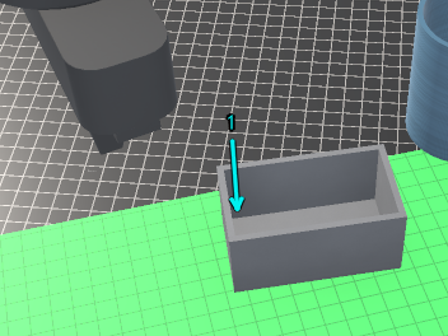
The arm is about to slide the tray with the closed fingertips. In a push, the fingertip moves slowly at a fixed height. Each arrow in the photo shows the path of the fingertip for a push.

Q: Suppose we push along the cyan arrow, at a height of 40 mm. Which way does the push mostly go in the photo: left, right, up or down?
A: down

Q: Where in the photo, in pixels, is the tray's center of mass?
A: [309, 222]

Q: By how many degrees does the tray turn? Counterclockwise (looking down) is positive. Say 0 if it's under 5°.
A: 28
